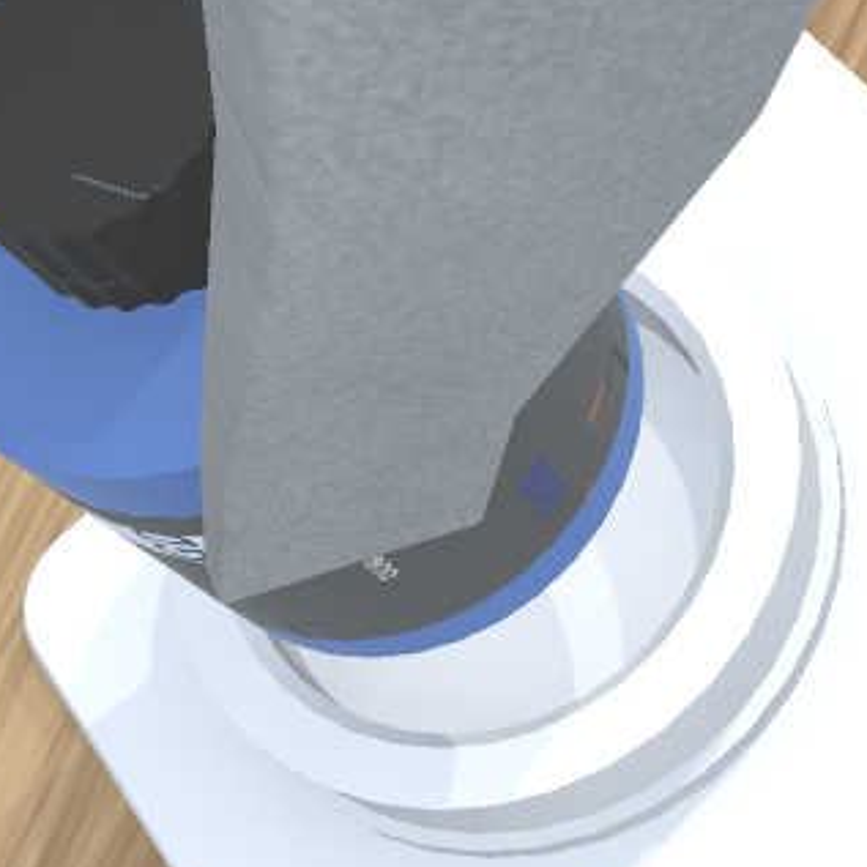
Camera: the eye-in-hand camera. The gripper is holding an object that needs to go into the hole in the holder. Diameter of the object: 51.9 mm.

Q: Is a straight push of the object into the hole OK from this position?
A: Yes. It's lined up and straight, so slide it straight in.
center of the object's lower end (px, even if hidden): (400, 420)
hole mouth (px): (460, 482)
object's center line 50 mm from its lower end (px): (187, 194)
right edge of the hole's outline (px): (714, 441)
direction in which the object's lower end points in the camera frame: [0.41, 0.27, 0.87]
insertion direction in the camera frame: [0.41, 0.27, 0.87]
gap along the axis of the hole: 19 mm
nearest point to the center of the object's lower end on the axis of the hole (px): (400, 418)
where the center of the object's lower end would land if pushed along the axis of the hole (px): (460, 484)
